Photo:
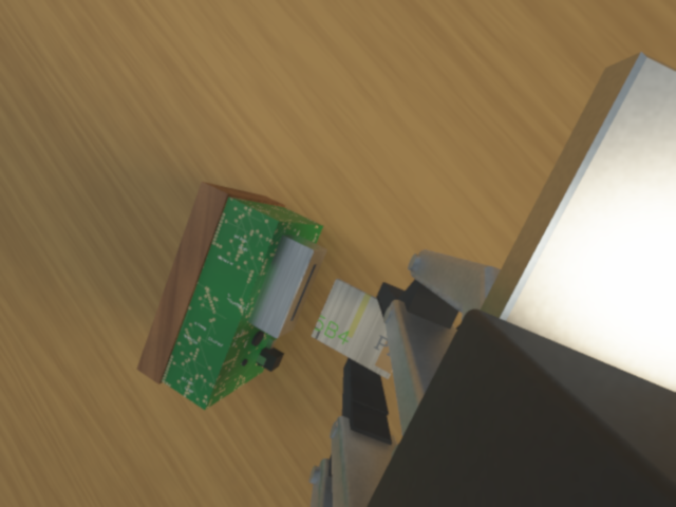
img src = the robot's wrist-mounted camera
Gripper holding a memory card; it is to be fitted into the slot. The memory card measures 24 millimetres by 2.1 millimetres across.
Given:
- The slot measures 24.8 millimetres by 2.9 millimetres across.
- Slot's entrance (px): (303, 293)
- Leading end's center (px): (324, 307)
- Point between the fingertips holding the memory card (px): (377, 332)
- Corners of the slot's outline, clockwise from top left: (313, 264), (316, 264), (293, 320), (289, 321)
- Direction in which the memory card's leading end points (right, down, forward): [-0.87, -0.43, 0.26]
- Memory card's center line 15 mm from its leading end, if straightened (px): (359, 326)
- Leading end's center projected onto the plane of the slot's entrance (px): (299, 294)

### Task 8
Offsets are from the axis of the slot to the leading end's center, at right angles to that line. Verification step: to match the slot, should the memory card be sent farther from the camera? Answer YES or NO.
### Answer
YES
